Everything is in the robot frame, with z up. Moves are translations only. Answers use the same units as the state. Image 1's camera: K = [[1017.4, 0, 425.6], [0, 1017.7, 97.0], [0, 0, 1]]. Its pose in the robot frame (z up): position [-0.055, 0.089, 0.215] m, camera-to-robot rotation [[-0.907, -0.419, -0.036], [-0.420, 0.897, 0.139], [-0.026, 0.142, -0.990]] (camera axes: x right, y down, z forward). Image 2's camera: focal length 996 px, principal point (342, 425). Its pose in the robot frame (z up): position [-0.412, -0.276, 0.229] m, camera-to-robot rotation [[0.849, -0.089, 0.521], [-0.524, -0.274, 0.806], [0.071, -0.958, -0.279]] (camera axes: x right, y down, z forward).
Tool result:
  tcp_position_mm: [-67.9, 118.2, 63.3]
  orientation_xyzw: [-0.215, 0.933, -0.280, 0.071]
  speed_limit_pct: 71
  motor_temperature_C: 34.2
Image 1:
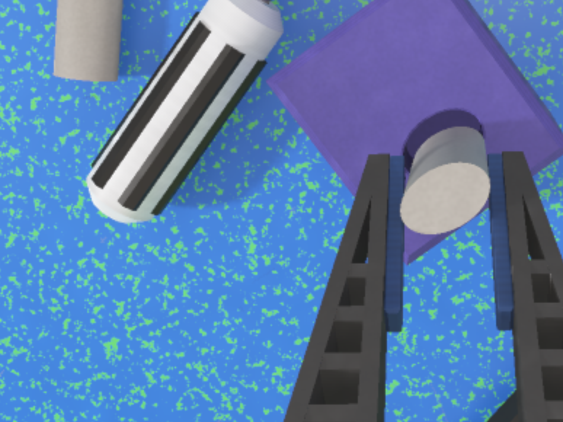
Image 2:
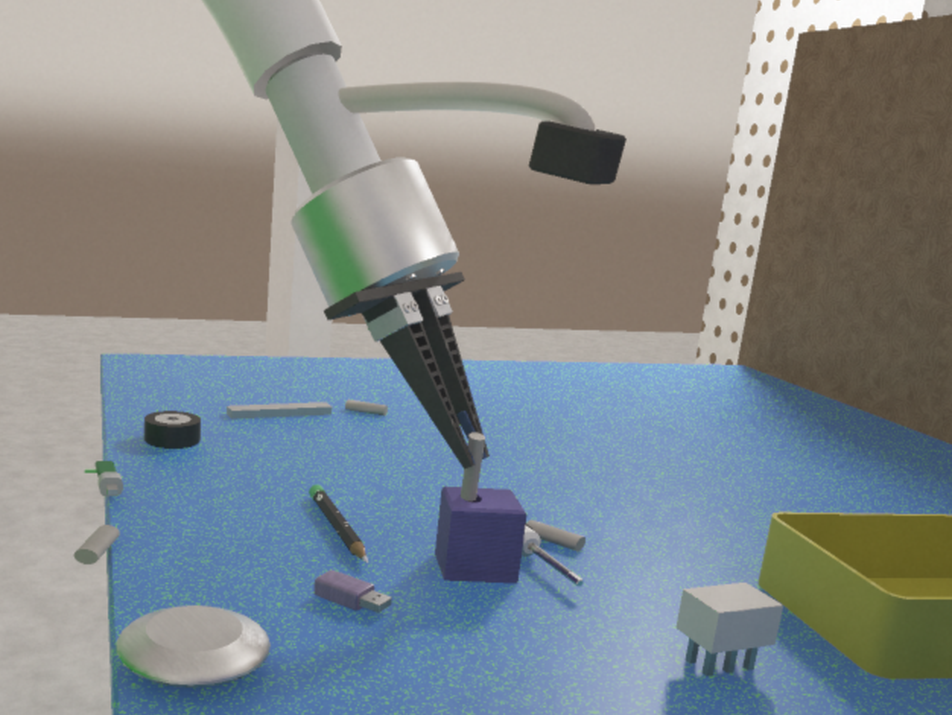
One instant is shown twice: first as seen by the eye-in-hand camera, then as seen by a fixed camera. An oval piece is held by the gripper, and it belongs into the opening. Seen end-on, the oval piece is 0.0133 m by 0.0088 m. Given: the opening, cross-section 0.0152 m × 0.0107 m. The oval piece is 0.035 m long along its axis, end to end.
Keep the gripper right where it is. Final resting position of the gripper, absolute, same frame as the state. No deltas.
[-67.9, 118.2, 63.3]
